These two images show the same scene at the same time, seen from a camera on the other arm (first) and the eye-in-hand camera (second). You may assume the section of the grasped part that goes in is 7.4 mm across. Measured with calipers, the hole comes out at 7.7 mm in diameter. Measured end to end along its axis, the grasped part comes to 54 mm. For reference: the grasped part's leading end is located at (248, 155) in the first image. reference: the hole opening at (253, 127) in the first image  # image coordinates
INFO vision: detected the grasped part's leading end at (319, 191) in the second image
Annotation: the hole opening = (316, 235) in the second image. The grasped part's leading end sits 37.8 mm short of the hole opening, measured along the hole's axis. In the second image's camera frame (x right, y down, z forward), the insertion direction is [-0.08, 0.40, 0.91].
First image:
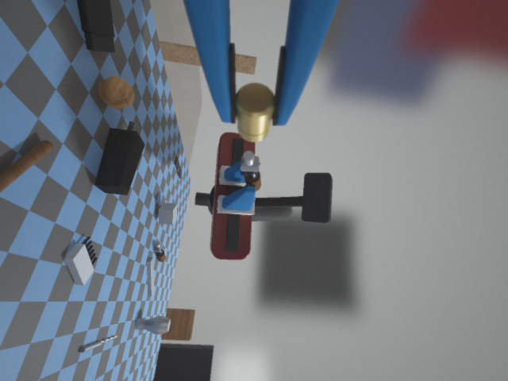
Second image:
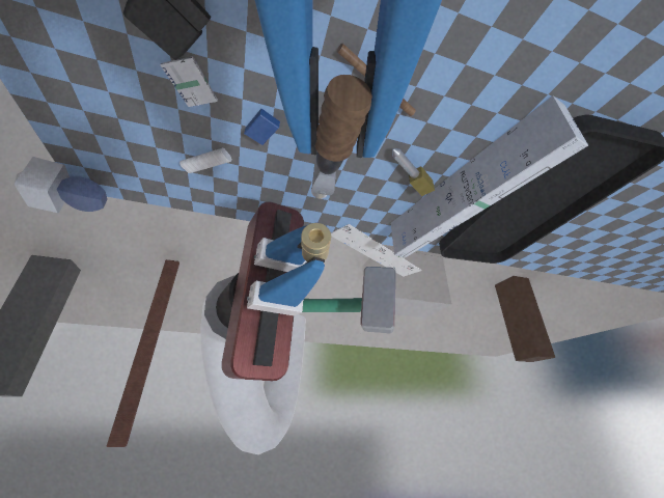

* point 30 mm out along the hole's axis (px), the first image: (252, 151)
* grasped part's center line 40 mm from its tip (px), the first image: (252, 179)
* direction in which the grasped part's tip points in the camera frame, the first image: [-0.07, -0.34, -0.94]
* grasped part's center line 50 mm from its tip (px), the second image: (346, 104)
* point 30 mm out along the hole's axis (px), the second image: (318, 206)
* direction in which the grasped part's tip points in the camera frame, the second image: [-0.19, 0.30, 0.93]
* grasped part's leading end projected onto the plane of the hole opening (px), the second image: (316, 231)
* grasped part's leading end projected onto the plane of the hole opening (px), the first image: (248, 127)
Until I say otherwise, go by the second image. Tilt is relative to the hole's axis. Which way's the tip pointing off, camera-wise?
Away from the camera.
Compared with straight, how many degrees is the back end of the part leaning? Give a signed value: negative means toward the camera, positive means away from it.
-6°
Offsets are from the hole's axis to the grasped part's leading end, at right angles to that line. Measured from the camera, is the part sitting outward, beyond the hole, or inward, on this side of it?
Outward
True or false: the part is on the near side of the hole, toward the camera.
False
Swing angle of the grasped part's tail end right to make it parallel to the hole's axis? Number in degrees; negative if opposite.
-6
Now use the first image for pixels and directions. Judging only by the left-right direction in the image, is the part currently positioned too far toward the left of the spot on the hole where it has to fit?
Yes
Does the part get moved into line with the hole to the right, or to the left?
right
